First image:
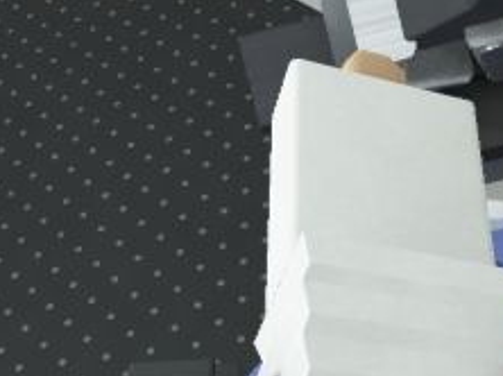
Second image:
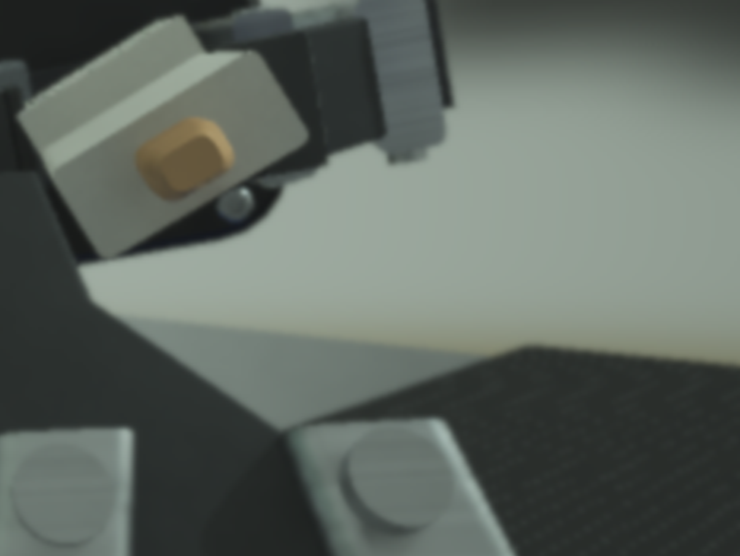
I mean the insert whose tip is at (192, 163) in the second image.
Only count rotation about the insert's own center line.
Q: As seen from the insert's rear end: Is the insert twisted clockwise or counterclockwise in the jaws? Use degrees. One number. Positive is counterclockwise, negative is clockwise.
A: -21.1
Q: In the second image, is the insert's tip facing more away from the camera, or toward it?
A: toward
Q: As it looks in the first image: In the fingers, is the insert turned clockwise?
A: yes
